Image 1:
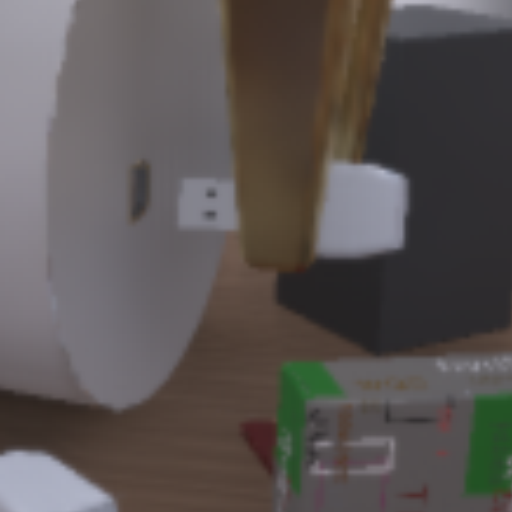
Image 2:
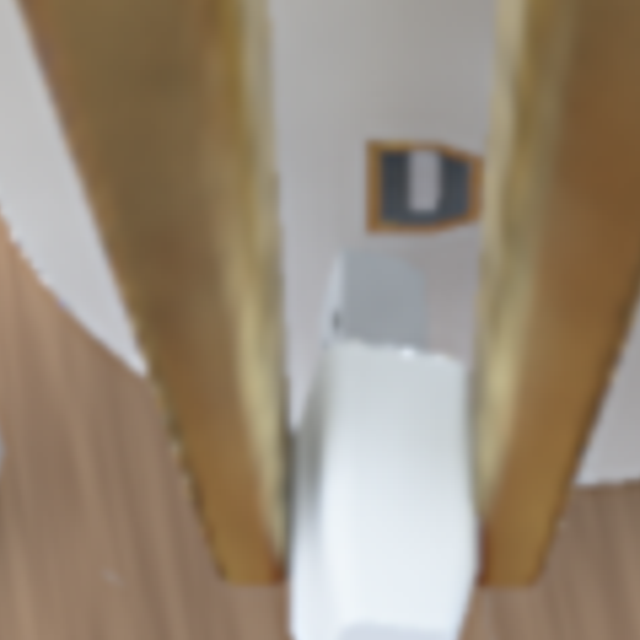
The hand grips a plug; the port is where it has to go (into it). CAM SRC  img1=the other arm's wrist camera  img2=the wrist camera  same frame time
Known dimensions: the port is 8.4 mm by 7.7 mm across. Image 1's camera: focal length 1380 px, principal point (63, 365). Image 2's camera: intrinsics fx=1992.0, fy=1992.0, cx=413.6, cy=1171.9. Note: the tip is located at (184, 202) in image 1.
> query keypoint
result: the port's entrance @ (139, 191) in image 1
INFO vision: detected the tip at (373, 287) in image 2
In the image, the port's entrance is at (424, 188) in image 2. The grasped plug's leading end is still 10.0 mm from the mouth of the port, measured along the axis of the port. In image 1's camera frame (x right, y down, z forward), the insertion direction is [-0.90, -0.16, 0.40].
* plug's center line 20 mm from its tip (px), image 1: (301, 208)
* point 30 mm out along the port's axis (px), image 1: (307, 210)
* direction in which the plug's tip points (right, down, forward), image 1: [-0.92, -0.10, 0.39]
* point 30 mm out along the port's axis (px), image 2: (424, 502)
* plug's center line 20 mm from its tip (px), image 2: (379, 492)
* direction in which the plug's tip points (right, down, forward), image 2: [-0.03, -0.95, 0.32]
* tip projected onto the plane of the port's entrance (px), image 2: (374, 186)
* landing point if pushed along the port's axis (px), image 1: (129, 195)

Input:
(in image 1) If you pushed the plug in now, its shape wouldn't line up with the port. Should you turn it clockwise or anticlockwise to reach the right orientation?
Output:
Turn it anticlockwise.

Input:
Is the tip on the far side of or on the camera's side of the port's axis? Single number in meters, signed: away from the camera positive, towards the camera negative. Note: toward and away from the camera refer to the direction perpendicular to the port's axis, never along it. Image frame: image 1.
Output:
-0.0041

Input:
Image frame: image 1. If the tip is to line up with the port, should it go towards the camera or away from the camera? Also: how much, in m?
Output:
0.0041 m away

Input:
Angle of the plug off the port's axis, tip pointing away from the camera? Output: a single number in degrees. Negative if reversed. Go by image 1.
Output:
-1

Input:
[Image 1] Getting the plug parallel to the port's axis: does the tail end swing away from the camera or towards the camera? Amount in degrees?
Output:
1° towards

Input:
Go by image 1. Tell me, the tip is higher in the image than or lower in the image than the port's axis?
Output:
lower

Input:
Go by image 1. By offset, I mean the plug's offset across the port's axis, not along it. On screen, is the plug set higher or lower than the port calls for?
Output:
lower
